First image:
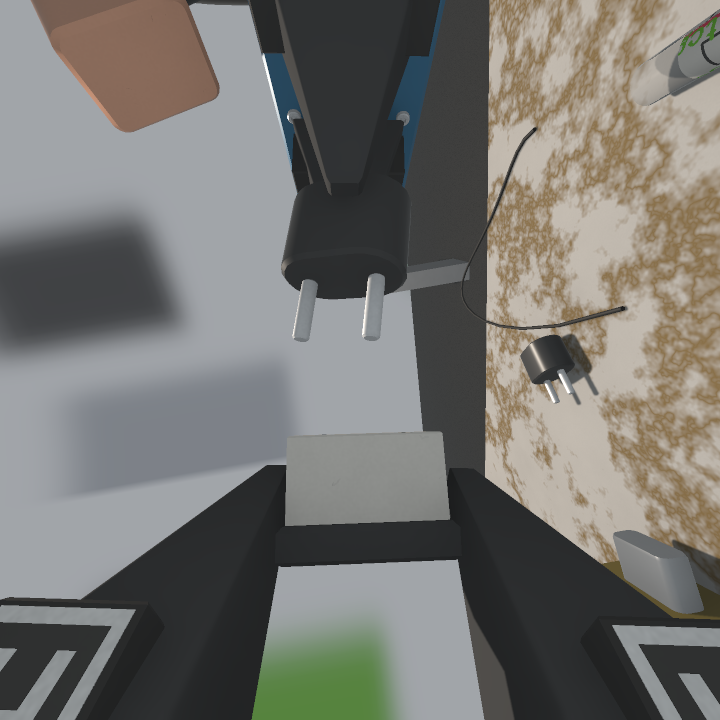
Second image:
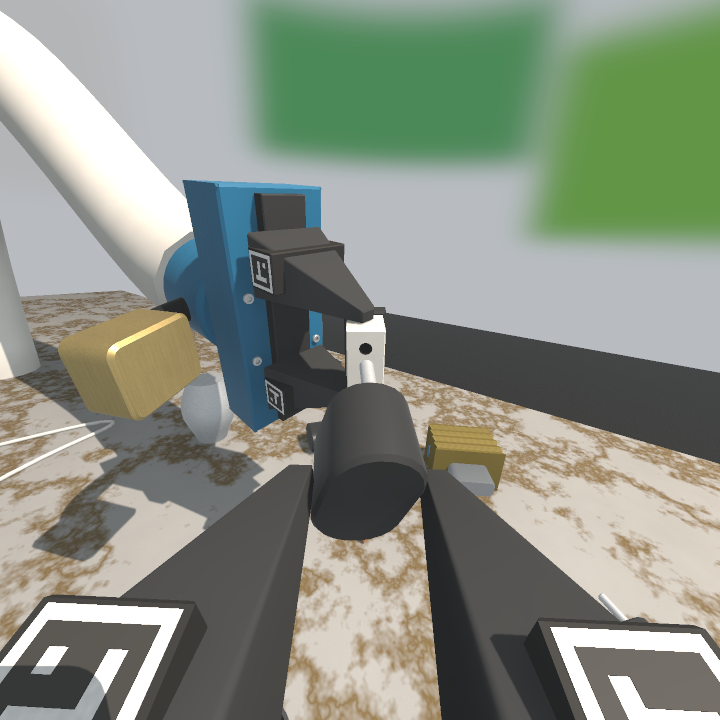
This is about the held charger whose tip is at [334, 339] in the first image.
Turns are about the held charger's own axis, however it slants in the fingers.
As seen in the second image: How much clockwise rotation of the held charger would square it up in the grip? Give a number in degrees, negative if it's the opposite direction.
-19
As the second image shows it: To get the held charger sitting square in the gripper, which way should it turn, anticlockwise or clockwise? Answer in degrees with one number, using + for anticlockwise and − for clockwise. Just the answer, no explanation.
19
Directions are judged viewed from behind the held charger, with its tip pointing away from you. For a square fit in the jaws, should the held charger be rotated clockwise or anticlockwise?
Anticlockwise
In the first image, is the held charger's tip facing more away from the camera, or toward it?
Toward
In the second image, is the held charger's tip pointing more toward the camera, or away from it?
Away
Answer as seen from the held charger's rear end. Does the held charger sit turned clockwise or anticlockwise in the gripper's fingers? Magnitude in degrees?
19 degrees clockwise
